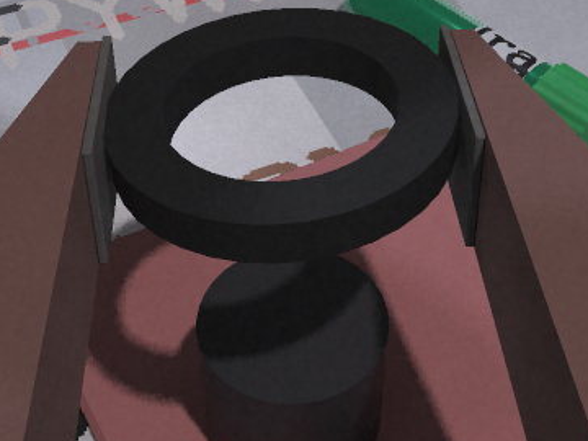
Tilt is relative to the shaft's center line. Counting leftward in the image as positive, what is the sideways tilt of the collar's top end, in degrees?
4°
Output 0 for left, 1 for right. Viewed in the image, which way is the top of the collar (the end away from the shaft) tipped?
0
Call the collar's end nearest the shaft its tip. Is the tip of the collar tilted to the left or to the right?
The tip is tilted to the right.
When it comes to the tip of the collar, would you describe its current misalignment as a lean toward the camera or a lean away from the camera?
Toward
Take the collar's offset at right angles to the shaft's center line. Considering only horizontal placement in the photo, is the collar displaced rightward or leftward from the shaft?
It's displaced leftward.
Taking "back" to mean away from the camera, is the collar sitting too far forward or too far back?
too far back
